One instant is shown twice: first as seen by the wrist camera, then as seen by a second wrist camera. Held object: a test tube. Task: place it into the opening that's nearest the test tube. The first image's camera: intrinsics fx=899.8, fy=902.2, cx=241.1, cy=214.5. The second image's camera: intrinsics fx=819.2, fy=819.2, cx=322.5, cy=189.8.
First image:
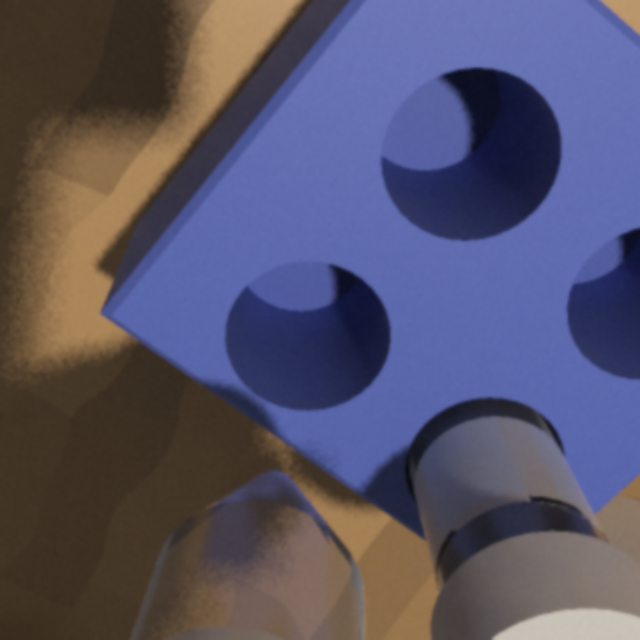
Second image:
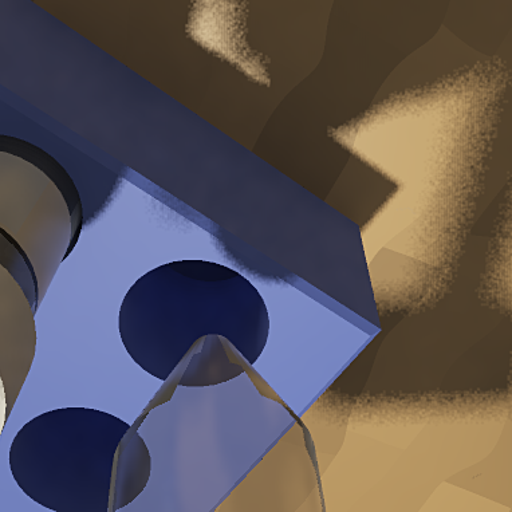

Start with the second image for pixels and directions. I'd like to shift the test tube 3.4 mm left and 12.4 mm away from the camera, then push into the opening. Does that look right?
No. Swing the test tube's rear end 5.6° left and 3.6° towards the camera, pivoting on its leading end. Then make that move, and push it straight in.
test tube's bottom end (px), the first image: [273, 490]
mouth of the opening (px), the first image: [307, 338]
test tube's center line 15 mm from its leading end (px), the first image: [263, 554]
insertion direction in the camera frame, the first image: [0.03, -0.33, 0.94]
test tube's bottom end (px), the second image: [211, 351]
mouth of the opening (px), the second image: [194, 325]
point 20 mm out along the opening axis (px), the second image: [183, 394]
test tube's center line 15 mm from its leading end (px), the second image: [214, 422]
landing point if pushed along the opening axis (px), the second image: [221, 269]
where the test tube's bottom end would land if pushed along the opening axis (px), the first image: [273, 399]
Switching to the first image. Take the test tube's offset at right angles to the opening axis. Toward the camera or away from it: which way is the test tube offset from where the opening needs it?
Away
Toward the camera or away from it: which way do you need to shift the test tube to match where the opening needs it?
Toward
